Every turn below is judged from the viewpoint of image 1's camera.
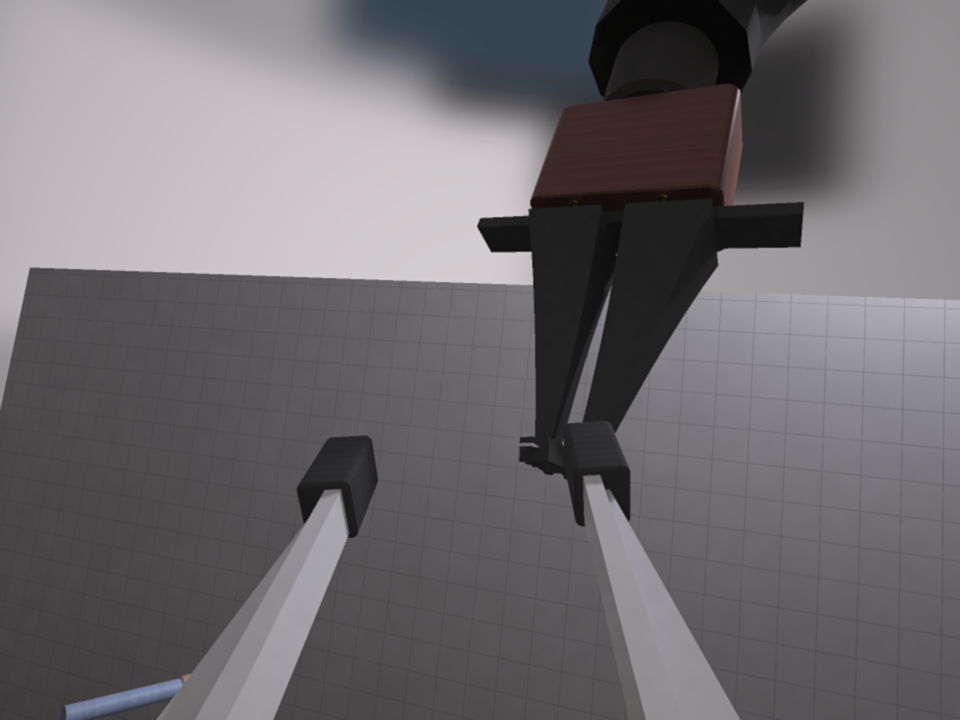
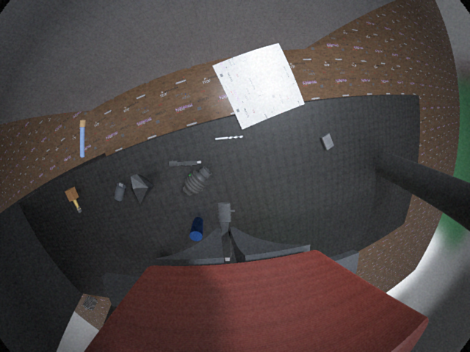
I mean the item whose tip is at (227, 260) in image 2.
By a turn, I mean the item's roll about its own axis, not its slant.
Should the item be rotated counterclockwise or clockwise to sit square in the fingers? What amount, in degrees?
10° clockwise

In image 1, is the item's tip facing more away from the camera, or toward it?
toward

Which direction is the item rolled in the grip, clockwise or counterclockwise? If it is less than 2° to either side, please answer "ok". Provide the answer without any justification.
counterclockwise
